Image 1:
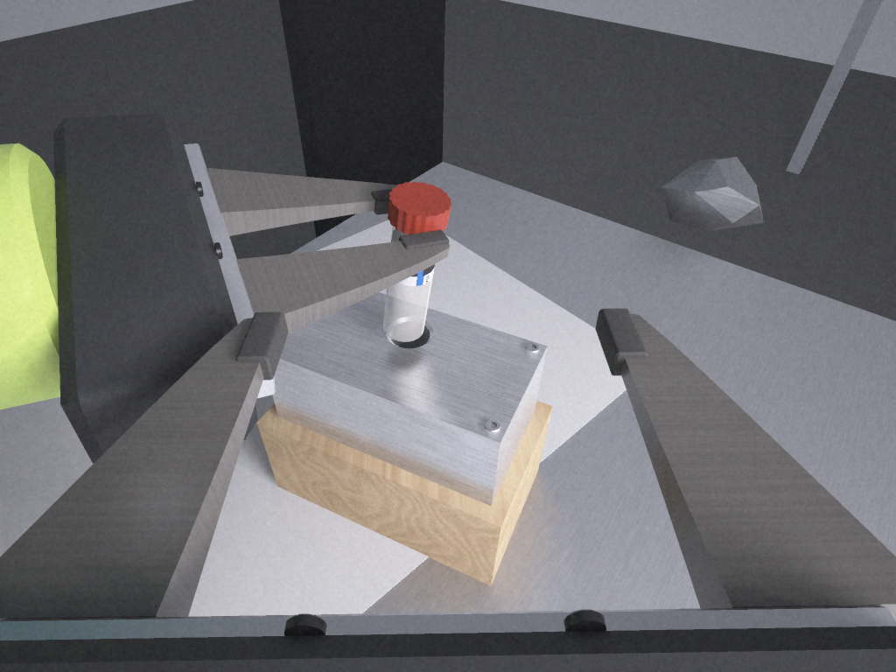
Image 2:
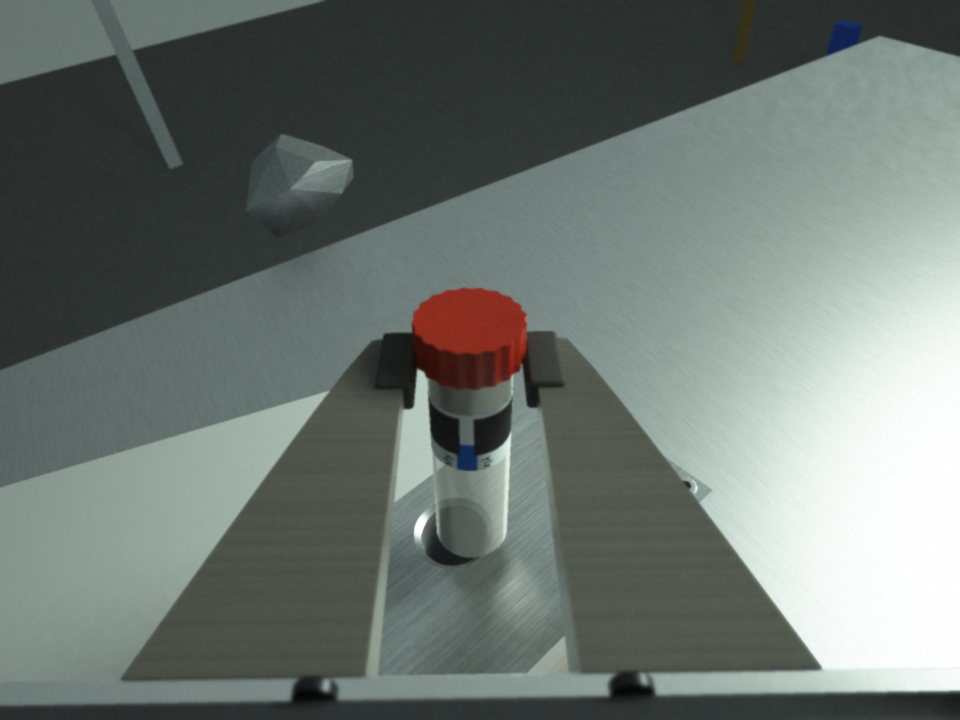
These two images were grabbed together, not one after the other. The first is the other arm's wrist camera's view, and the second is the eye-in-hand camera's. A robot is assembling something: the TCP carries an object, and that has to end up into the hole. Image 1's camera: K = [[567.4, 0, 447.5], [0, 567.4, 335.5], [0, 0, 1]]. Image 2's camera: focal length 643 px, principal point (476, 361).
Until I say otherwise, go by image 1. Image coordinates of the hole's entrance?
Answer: (409, 332)
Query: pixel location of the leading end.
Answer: (403, 328)
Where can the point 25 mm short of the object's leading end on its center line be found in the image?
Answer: (408, 287)
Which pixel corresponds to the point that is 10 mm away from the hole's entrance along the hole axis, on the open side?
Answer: (409, 316)
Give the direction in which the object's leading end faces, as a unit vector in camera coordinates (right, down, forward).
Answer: [-0.15, 0.69, 0.71]
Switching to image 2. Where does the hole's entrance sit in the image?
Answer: (453, 531)
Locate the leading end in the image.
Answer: (471, 529)
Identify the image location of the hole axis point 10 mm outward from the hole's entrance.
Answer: (449, 512)
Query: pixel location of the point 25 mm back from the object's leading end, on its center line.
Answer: (471, 466)
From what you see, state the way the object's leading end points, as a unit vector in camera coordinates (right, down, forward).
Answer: [0.00, 0.78, 0.63]
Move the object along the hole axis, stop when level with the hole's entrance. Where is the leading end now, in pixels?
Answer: (475, 547)
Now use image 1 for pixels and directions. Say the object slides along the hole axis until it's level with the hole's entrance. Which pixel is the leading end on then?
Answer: (403, 343)
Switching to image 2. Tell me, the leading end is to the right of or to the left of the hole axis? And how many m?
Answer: right, 0.0050 m
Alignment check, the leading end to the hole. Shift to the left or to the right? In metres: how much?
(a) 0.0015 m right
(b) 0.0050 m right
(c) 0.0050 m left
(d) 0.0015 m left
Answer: c
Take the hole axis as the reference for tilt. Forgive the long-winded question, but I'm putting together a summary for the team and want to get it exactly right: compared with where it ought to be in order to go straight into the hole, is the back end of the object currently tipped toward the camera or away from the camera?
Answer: Away
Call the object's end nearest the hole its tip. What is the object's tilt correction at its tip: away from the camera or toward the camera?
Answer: The tip needs 4° away from the camera.
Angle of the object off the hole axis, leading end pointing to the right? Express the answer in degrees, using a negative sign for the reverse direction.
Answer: -6
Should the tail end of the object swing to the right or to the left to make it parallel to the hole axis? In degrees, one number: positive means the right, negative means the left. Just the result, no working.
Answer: -6
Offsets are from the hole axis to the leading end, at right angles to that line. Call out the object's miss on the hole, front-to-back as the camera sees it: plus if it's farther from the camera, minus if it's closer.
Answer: -6.5 mm
